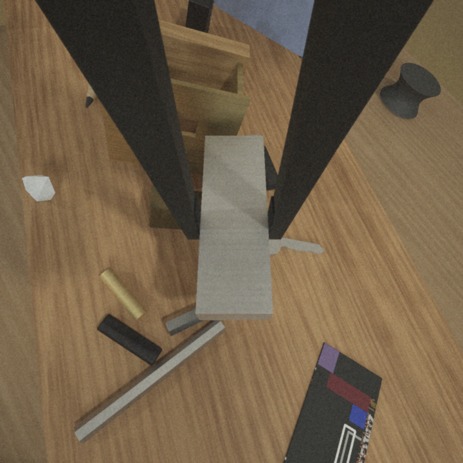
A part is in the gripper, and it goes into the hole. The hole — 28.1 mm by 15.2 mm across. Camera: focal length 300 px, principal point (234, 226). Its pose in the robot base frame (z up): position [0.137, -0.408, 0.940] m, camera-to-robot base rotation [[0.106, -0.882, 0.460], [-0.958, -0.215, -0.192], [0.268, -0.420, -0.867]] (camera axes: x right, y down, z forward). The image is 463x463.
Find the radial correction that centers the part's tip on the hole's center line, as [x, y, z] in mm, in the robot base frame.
[-3.7, 33.0, 1.6]

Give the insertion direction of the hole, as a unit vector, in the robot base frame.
[0.99, 0.11, 0.00]

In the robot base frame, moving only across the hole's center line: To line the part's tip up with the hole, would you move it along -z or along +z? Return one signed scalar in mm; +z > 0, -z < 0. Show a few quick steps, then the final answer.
Move right ≈ -32.7 mm, along [0.11, -0.99, 0.13]
Move to the far side ≈ -6.0 mm, along [0.01, -0.13, -0.99]
z: -32.7 × 0.13 + -6.0 × -0.99 = 1.7 mm
Answer: +1.7

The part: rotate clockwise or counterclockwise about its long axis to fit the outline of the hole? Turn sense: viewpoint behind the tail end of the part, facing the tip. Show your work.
Across its tip, its midline runs from (206, 146) to (261, 146)
Matched to the hole, that would run from (206, 141) to (260, 151)
So it's rolled about 16° counterclockwise
Answer: clockwise

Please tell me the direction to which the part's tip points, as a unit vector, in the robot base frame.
[0.99, 0.11, 0.00]

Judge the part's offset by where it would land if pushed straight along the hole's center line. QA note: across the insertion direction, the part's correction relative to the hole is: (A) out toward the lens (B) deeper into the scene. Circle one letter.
A

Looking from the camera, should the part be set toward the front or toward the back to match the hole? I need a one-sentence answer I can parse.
It should be set toward the front.

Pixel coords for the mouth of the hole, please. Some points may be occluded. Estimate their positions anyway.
(168, 121)

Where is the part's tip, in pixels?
(234, 146)

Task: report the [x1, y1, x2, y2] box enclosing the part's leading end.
[205, 135, 263, 155]

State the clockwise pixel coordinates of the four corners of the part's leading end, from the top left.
(205, 135), (263, 135), (260, 155), (207, 155)

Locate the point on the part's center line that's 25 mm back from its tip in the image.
(234, 188)

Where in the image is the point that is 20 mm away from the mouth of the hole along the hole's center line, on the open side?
(164, 154)

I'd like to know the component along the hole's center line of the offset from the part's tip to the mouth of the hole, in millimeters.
6.4

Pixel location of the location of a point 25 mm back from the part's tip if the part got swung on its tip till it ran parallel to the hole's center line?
(234, 188)

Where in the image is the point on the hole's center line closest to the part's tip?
(167, 131)

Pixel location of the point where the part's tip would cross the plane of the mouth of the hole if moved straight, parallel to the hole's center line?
(234, 136)
